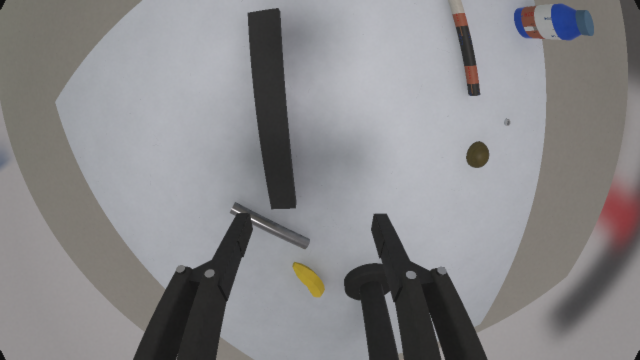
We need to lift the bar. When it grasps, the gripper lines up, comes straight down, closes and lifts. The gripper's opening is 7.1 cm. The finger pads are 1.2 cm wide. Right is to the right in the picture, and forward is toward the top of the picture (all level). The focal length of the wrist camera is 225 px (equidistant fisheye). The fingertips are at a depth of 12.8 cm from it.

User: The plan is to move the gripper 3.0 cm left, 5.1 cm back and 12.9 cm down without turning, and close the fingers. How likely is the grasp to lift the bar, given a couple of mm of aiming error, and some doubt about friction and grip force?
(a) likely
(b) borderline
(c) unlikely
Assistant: b
